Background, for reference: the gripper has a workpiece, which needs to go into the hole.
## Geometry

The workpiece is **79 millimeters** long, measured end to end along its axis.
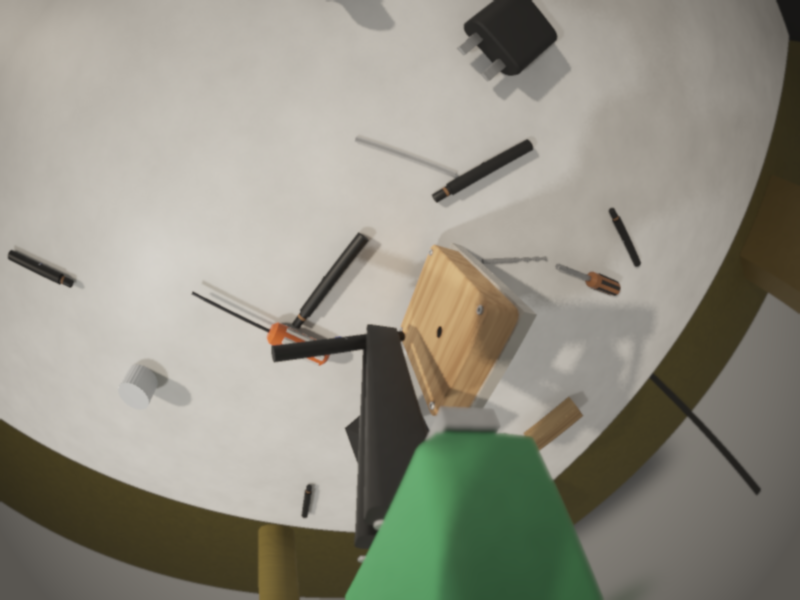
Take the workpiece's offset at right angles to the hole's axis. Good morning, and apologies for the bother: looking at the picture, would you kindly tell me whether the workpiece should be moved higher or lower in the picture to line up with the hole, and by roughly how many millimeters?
Higher, by 6 mm

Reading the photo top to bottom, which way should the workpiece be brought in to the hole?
Toward the top

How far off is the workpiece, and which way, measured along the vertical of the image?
6 mm toward the bottom

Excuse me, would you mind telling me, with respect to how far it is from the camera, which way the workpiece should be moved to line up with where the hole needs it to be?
Nearer the camera

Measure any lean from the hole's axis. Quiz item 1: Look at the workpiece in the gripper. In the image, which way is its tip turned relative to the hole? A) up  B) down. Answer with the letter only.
A

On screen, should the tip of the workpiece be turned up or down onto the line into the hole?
down

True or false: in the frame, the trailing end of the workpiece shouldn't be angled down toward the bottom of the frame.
True

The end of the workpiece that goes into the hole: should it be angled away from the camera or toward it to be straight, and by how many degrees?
Toward the camera, 13°

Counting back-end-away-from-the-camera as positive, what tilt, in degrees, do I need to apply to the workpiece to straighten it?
13 degrees
